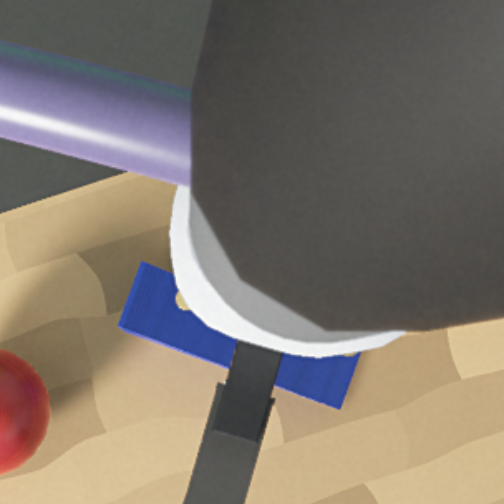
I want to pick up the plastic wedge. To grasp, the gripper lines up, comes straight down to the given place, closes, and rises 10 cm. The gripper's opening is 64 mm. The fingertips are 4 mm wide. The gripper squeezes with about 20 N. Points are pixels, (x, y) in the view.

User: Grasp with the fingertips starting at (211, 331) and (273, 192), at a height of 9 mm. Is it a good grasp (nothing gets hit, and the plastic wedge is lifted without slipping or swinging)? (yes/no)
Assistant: no
